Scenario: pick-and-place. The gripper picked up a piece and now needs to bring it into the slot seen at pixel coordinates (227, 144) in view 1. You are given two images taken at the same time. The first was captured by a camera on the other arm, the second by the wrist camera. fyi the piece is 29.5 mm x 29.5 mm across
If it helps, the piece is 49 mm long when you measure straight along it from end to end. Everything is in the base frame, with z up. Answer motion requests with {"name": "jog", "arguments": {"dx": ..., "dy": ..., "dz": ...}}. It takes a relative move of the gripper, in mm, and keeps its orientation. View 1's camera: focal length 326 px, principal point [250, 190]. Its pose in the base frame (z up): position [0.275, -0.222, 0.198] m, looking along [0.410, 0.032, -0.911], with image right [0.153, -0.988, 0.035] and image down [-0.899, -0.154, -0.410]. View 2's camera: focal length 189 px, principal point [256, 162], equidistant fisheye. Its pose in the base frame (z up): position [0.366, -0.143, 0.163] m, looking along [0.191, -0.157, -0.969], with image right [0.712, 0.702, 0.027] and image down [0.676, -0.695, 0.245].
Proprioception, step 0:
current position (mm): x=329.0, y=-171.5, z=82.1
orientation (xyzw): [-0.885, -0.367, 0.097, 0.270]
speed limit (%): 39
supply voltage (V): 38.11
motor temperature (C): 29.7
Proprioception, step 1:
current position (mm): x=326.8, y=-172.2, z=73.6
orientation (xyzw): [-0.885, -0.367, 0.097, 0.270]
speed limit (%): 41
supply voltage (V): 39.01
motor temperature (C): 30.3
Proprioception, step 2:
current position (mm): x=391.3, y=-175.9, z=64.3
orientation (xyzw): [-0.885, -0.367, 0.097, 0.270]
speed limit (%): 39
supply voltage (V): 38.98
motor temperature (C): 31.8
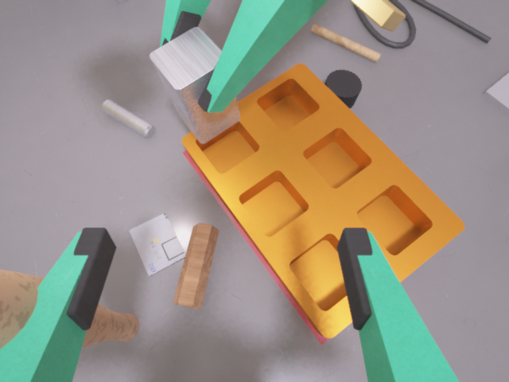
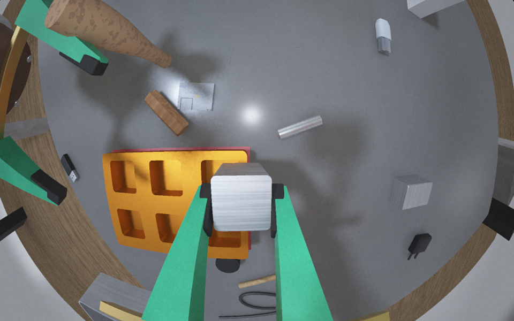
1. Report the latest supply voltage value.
38.98 V

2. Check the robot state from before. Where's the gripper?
x=391.3, y=-175.9, z=64.3

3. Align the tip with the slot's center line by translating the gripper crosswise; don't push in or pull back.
{"name": "jog", "arguments": {"dx": -12.5, "dy": -12.1, "dz": 0.0}}

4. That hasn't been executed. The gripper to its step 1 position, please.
{"name": "jog", "arguments": {"dx": -64.5, "dy": 3.7, "dz": 9.3}}
